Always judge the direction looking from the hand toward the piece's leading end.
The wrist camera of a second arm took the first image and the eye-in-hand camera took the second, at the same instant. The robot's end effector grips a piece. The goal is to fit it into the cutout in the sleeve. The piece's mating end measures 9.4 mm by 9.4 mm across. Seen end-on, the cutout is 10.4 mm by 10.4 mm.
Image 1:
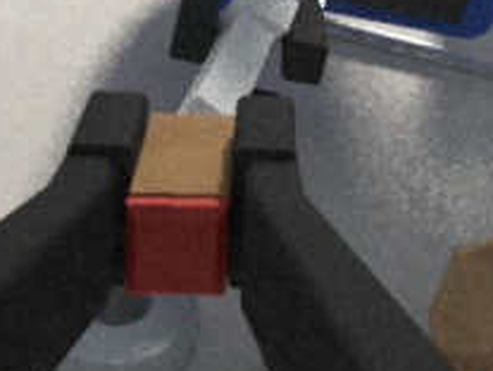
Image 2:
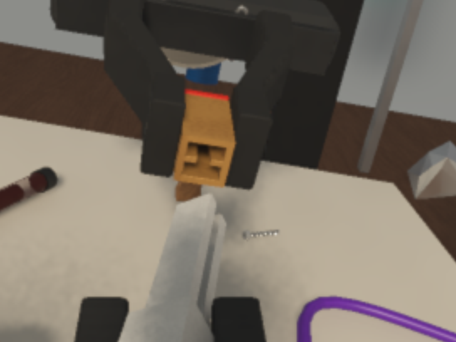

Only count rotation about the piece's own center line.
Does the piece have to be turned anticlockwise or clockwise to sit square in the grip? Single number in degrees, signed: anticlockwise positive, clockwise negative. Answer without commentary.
-26
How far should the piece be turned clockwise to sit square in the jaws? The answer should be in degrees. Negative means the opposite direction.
26
